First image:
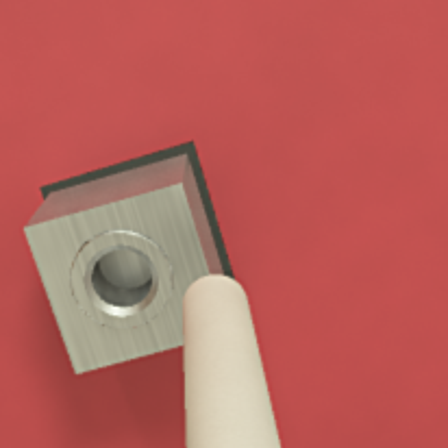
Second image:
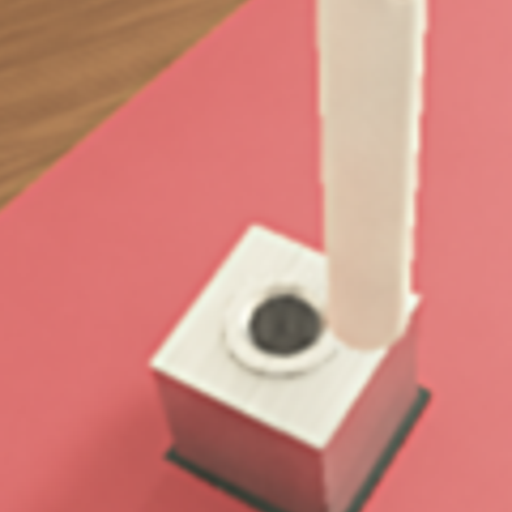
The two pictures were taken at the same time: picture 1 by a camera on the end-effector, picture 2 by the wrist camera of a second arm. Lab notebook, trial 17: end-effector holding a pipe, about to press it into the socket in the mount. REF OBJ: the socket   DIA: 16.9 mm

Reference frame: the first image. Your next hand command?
Tilt the pipe's back end 3 deg left, pivoting on its tip. Move the pipe 0.0253 m left and 0.0066 m away from the camera. Then slide it straight in.
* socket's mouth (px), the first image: (121,280)
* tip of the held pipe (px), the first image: (215,306)
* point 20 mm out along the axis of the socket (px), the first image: (113,304)
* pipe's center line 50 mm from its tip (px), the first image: (225,389)
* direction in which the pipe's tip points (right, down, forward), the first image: [-0.05, -0.29, 0.96]
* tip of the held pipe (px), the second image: (367,317)
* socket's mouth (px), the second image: (283,320)
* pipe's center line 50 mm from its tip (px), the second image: (369,166)
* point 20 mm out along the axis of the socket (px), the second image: (276,269)
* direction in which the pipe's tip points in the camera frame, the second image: [0.05, 0.56, 0.83]
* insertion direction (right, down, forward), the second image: [0.08, 0.59, 0.81]
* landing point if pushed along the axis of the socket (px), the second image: (370,383)
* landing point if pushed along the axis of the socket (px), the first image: (215,274)

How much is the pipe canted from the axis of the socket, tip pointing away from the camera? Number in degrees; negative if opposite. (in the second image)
2

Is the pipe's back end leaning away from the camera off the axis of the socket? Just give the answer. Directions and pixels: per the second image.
no

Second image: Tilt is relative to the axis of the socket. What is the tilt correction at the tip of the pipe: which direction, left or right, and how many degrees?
Right, 2°

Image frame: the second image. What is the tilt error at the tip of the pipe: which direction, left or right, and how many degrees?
Left, 2°
